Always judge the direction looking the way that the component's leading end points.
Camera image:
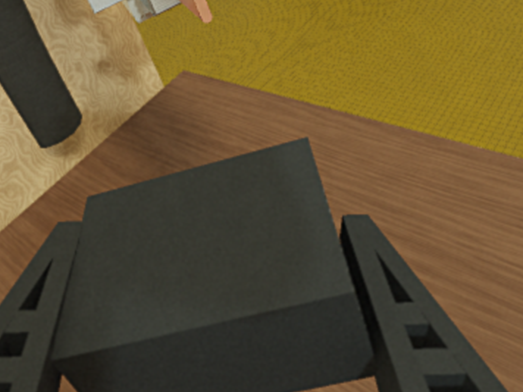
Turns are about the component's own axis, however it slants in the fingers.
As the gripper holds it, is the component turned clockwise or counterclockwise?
counterclockwise
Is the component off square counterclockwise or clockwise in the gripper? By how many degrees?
counterclockwise, 17°
